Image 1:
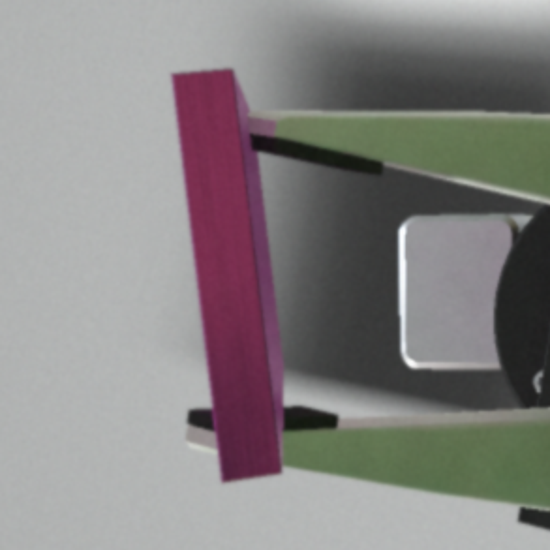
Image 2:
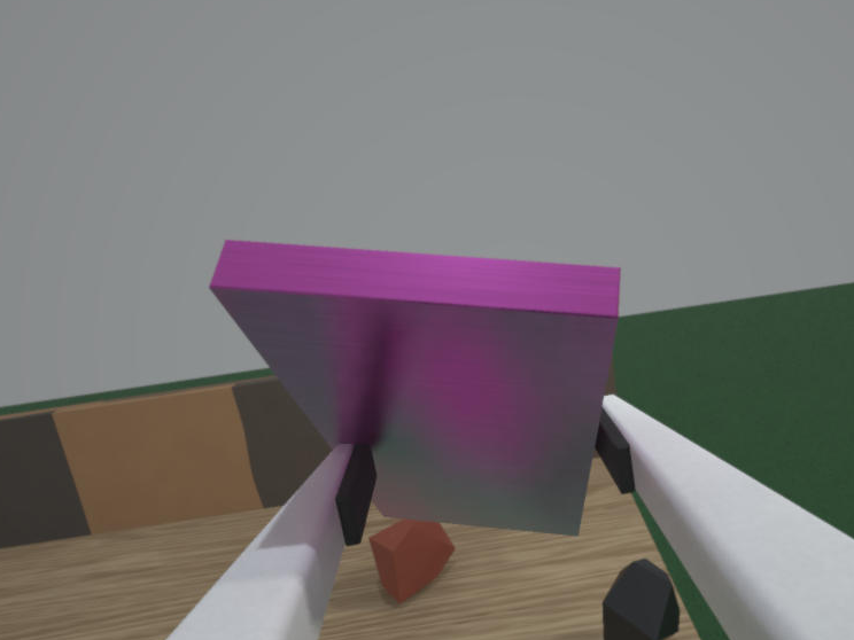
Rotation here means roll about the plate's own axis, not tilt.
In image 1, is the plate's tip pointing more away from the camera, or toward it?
toward
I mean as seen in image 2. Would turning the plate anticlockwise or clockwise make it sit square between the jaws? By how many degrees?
anticlockwise, 16°
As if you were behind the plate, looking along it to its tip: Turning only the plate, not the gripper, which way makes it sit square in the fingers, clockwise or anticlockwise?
anticlockwise
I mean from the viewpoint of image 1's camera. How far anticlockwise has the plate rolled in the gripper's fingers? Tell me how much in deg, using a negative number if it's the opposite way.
16
